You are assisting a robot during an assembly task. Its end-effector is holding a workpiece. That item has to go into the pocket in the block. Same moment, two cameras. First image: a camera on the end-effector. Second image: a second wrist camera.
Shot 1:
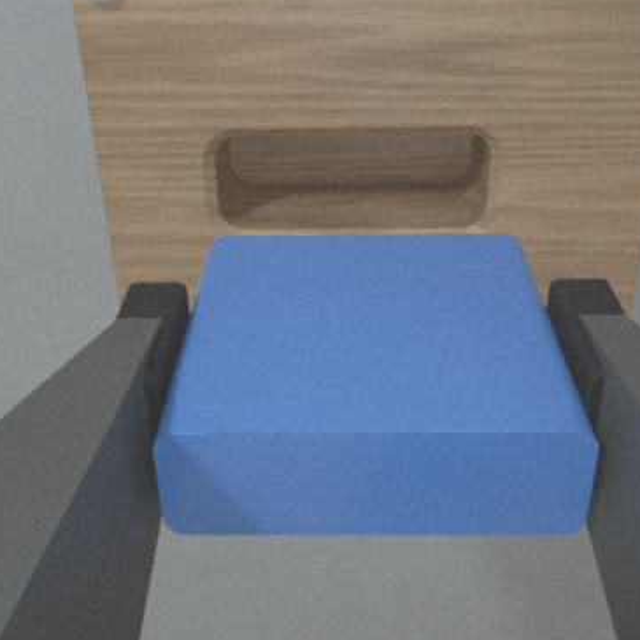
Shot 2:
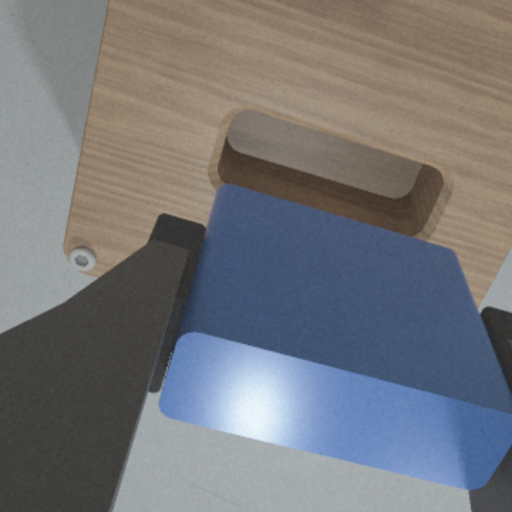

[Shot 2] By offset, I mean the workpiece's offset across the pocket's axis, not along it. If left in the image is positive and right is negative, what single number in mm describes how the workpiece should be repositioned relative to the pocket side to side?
-1 mm
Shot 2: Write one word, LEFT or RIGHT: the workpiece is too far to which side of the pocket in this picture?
LEFT
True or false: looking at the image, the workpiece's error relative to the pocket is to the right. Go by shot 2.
False
